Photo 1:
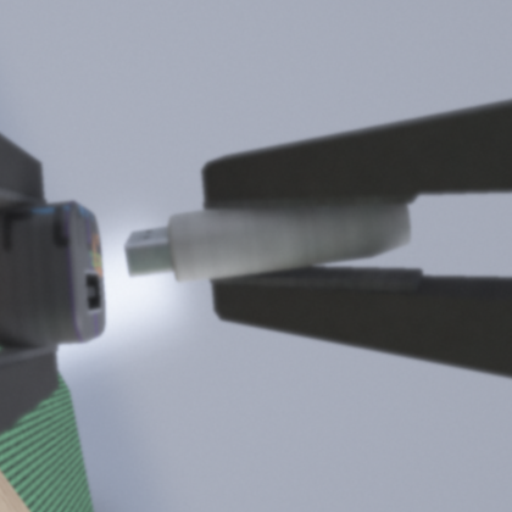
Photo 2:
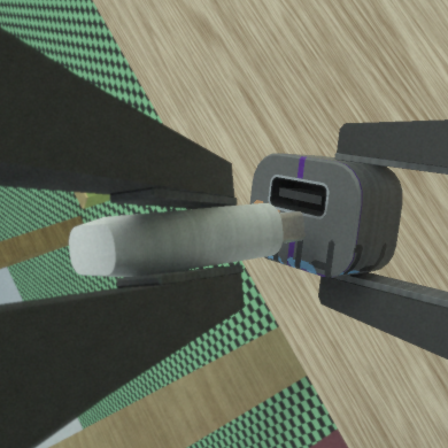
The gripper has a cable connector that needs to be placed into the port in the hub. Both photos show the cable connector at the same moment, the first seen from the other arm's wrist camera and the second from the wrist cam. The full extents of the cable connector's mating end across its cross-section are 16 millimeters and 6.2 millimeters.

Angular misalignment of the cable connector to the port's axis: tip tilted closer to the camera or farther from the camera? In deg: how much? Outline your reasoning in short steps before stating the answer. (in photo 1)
Tip at (130, 253)
30 mm back along its center line: (300, 229)
If it were straight, that would be at (301, 238)
The difference has a component of 0.2 px closer to the camera
At about 0.83 px/mm, that's 0.2 / 0.83 = 0.2 mm
Its rear end leans asin(0.2 / 30) = 0° that way
Final answer: 0 degrees
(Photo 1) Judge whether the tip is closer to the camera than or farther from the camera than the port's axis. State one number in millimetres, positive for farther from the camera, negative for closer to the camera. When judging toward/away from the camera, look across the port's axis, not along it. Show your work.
Photo 1: tip at (130, 253), port at (93, 291)
Photo 2: tip at (277, 227), port at (297, 196)
Let g be the gap along the axis, d the offset away from photo 1's camera, and s the offset downward in photo 1
s ≈ -6.5 mm
In photo 1 it looks 7.3 mm out along the axis: 0.99 g + 0.16 d = 7.3
In photo 2 it looks 4.4 mm out along the axis: 0.66 g + 0.74 d - 0.09 s = 4.4
Solving: g = 7.6 mm, d = -1.7 mm
Final answer: -1.7
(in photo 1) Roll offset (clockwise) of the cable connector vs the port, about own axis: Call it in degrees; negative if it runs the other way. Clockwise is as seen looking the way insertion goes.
-13
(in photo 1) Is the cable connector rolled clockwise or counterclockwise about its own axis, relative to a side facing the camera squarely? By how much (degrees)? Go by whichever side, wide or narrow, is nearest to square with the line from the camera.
Counterclockwise, 10 degrees
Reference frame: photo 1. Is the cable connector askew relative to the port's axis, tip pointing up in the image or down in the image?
Down
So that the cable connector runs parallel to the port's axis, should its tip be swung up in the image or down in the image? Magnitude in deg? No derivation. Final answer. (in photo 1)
Up, 3 degrees
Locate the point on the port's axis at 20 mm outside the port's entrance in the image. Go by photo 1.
(200, 283)
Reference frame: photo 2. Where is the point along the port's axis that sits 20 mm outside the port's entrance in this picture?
(232, 196)
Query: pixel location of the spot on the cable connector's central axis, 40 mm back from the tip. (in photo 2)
(119, 246)
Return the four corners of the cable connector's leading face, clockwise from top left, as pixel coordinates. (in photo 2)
(250, 214), (303, 210), (306, 240), (252, 242)
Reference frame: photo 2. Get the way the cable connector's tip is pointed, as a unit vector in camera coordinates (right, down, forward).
[0.74, -0.08, 0.67]
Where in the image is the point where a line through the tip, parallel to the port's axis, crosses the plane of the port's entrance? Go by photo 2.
(300, 225)
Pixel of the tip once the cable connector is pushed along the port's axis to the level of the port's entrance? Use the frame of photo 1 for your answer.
(88, 257)
